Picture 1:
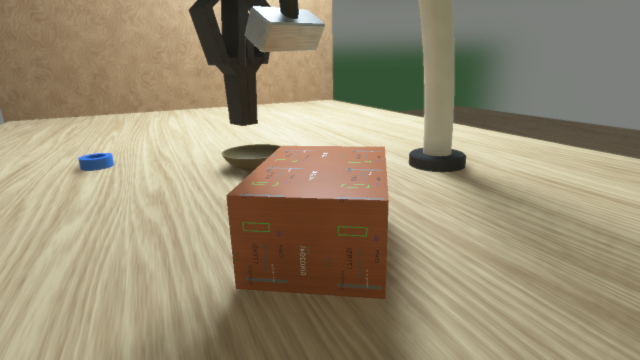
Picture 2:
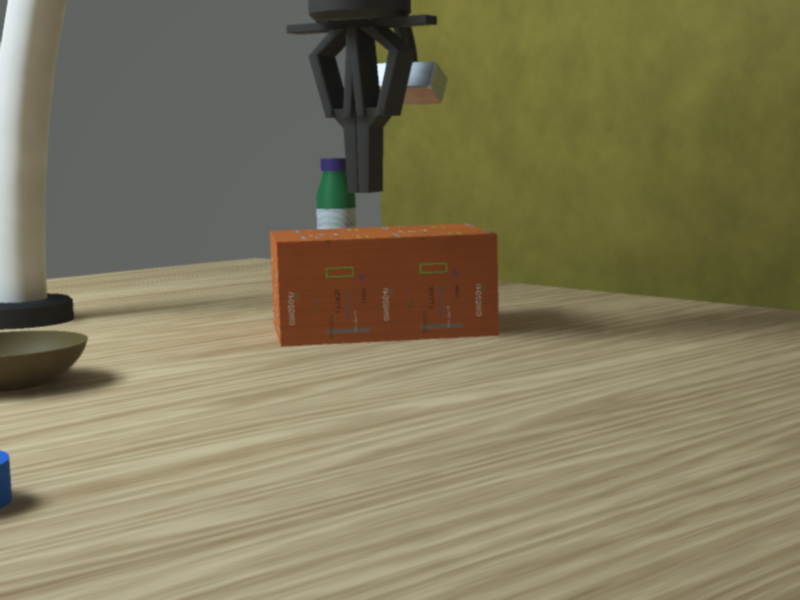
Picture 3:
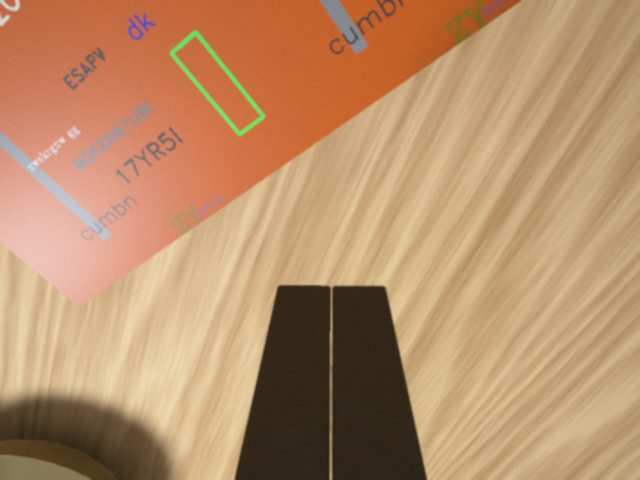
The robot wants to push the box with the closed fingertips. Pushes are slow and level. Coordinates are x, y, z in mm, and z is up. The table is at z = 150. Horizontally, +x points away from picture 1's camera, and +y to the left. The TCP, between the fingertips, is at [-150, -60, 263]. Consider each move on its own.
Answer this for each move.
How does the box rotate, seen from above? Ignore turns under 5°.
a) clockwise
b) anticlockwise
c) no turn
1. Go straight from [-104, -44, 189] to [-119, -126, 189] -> a
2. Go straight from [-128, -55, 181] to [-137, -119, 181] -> a
